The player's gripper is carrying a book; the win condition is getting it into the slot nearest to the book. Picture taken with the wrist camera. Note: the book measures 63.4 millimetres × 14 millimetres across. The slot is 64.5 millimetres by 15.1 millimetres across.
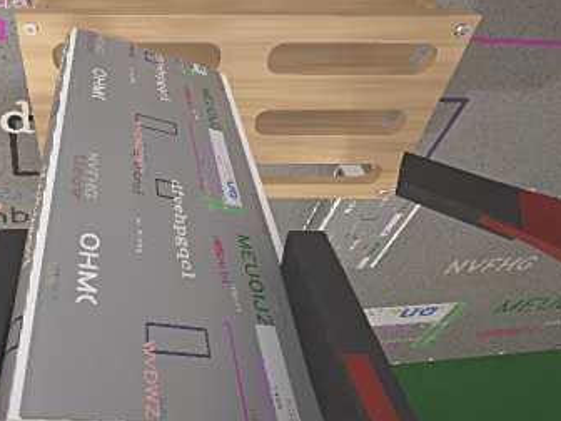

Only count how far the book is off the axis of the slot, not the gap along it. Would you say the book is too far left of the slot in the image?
No
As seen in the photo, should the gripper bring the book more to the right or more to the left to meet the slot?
It should bring it more to the left.
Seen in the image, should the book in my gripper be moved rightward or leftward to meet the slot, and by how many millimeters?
Leftward, 4 mm
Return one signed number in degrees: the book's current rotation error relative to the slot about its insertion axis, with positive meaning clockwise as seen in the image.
23
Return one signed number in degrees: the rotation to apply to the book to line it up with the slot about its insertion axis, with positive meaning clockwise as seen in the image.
-23
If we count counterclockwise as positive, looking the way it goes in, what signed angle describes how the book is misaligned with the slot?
-23°
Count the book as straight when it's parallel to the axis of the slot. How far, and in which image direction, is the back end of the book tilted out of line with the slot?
3° to the right
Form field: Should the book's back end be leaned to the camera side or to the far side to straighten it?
The back end should be leaned 5° to the camera side.
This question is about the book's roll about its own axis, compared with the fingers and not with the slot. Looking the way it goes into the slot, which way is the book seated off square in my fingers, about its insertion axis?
Clockwise
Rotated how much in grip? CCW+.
-23°
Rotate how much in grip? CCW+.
+23°
